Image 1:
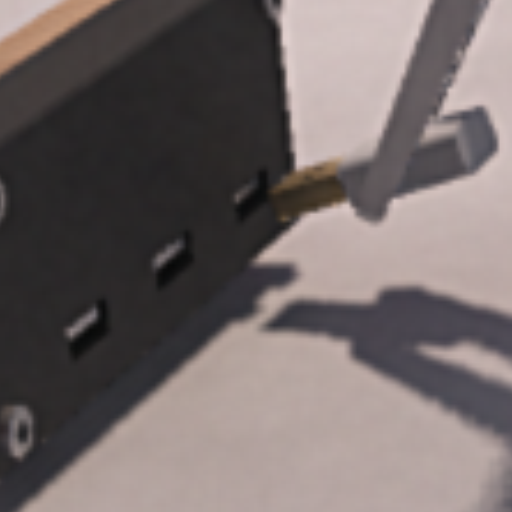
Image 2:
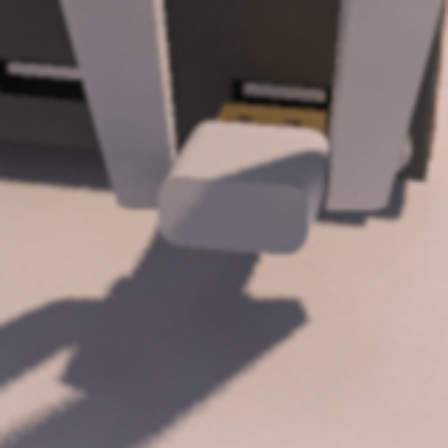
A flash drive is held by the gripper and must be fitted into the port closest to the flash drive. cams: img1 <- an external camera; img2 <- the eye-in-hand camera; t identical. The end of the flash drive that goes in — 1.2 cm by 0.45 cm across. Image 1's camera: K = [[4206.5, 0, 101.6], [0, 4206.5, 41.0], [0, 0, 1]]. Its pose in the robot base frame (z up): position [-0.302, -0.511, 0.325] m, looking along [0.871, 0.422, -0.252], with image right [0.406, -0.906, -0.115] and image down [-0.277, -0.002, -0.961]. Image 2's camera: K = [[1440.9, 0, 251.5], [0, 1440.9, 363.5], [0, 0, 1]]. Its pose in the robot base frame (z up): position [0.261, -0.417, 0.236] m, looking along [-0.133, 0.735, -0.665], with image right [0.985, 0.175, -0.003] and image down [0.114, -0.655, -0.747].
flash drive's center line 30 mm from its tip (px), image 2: (234, 211)
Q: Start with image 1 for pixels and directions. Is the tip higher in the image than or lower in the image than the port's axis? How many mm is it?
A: 0 mm
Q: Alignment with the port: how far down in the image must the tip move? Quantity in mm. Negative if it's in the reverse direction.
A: 0
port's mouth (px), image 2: (283, 102)
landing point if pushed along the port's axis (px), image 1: (251, 195)
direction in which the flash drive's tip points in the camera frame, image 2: [0.14, -0.42, 0.89]
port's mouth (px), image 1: (252, 195)
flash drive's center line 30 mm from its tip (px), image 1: (468, 142)
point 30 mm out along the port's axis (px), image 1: (444, 199)
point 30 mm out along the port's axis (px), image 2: (237, 253)
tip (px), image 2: (274, 126)
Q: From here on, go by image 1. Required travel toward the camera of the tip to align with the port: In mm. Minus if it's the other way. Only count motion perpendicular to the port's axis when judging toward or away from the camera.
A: 0
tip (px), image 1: (286, 196)
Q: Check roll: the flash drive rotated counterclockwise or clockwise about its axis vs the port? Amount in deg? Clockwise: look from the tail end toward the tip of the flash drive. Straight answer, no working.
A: 0.0°
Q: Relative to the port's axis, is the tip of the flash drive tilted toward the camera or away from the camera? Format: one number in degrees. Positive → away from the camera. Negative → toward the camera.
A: 3.8
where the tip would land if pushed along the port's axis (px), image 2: (282, 102)
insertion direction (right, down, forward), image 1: [-0.91, 0.00, 0.42]
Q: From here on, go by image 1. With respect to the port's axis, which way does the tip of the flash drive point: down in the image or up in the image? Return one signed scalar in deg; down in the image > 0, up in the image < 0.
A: 15.8
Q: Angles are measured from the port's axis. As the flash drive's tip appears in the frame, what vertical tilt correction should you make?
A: Tip tilted up
